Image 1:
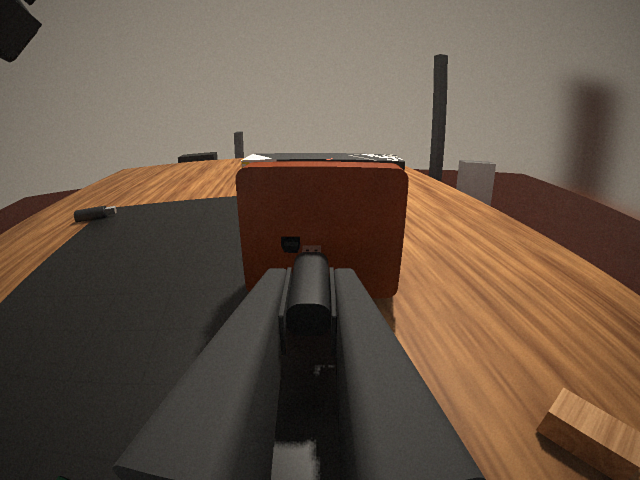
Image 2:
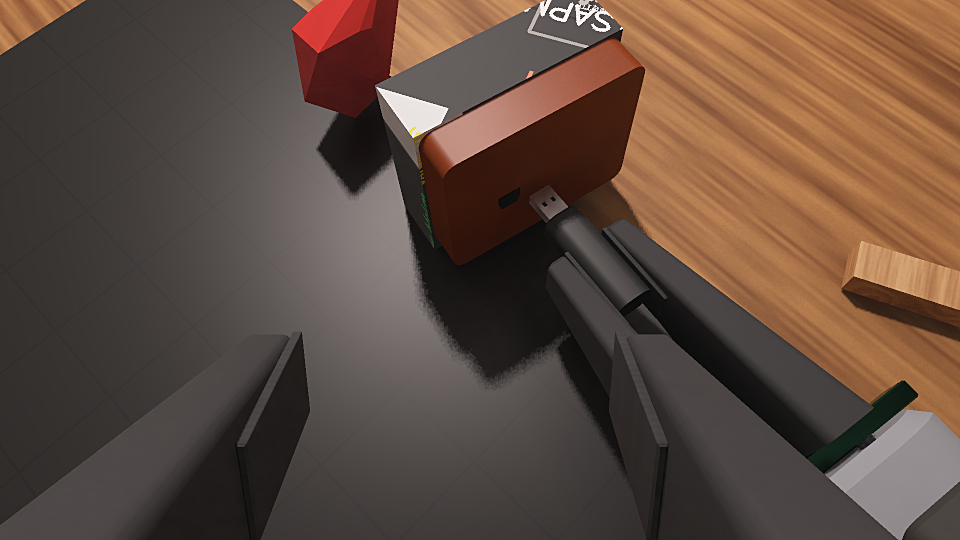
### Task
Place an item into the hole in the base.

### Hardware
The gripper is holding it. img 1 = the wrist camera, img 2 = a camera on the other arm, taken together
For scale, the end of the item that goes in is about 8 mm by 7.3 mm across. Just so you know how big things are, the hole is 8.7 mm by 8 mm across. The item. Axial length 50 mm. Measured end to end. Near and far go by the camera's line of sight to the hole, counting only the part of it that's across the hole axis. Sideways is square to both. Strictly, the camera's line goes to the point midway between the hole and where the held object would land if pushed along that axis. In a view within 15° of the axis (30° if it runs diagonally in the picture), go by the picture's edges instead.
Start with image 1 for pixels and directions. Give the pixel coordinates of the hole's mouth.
(290,244)

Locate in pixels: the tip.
(312,252)

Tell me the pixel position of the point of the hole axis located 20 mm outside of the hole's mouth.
(284,264)

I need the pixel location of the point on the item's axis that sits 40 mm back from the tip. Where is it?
(309,302)

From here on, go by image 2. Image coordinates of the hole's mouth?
(509,199)

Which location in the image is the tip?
(538,195)

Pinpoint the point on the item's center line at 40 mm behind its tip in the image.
(612,282)

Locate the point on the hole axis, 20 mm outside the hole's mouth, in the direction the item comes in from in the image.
(542,243)

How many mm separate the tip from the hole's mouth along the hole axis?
3 mm

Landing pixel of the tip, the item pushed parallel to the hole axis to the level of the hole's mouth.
(533,189)

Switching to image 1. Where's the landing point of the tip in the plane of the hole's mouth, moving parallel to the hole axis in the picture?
(312,250)

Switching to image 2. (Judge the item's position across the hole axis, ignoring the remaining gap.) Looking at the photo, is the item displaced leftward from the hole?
No

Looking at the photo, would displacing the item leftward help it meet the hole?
Yes

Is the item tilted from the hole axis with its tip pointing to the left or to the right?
left

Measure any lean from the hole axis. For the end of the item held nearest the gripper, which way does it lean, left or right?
right

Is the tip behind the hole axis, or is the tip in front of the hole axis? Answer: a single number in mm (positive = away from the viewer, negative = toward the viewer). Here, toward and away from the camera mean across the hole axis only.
+6

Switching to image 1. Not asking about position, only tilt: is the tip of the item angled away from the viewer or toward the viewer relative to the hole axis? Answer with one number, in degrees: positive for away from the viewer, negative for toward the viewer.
+1
